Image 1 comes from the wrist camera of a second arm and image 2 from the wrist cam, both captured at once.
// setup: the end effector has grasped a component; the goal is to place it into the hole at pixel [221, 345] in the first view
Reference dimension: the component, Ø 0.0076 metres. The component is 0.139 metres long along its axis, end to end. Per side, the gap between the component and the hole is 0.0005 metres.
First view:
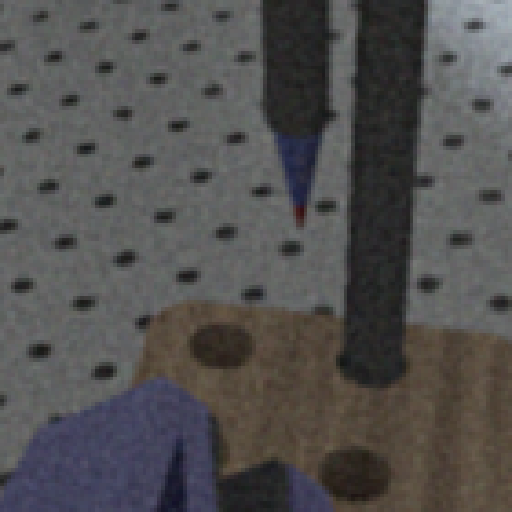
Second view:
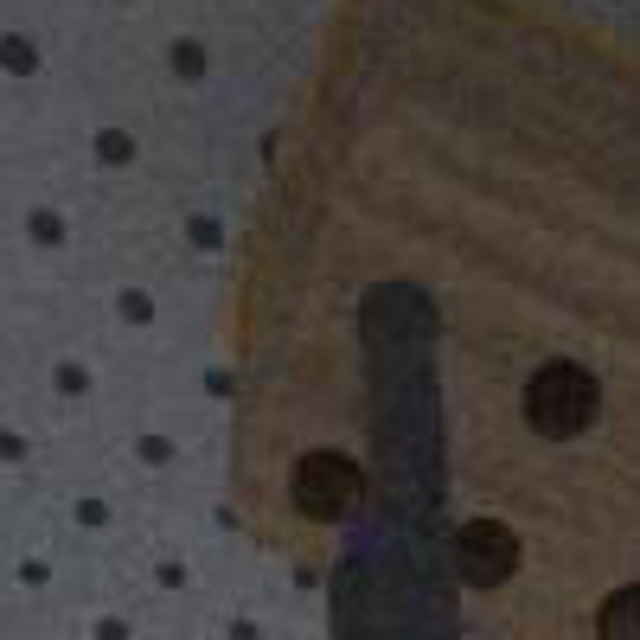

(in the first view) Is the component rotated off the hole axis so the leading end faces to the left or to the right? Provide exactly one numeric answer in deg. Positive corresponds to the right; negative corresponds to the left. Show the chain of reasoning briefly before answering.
Leading end at (300, 227)
20 mm back along its center line: (297, 93)
If it were straight, that would be at (303, 86)
The difference has a component of 6.4 px to the left
At about 8.97 px/mm, that's 6.4 / 8.97 = 0.7 mm
Its tail end leans asin(0.7 / 20) = 2° that way, so its leading end points to the right
Final answer: 2
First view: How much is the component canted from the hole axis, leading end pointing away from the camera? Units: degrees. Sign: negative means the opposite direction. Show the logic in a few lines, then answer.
If it were straight, the component would be seen about 52° from end-on
It's seen about 48° from end-on
Its tail end leans 52 - 48 = 4° nearer to the camera, so its leading end points further from the camera
Final answer: 4
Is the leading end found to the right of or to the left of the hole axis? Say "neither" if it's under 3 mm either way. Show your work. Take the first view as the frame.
Leading end at (300, 227), hole at (221, 345)
Gap along the axis ≈ 19.4 mm
Pushed straight in, it lands at (297, 349)
Its miss has a component of 75.5 px to the right
Scale that way ≈ 8.01 px/mm
Offset = 75.5 / 8.01 = 9.4 mm
Final answer: right
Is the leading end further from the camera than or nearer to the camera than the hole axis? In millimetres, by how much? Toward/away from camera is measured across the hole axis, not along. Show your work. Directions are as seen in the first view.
The first view: leading end at (300, 227), hole at (221, 345)
The second view: leading end at (354, 493), hole at (326, 487)
Let g be the gap along the axis, d the offset away from the first view's camera, and s the offset to the right in the first view
s ≈ 9.4 mm
In the first view it looks 13.9 mm out along the axis: 0.74 g + 0.67 d - 0.02 s = 13.9
In the second view it looks 2.7 mm across the axis (right is positive): -0.97 d + 0.24 s = 2.7
Solving: g = 19.5 mm, d = -0.5 mm
Final answer: nearer, 0.5 mm
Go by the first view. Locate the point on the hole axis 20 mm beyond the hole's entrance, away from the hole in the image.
(220, 219)
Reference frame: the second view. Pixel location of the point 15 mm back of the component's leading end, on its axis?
(364, 578)
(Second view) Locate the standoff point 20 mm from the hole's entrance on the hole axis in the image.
(327, 581)
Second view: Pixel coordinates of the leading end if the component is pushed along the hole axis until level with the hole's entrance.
(352, 404)
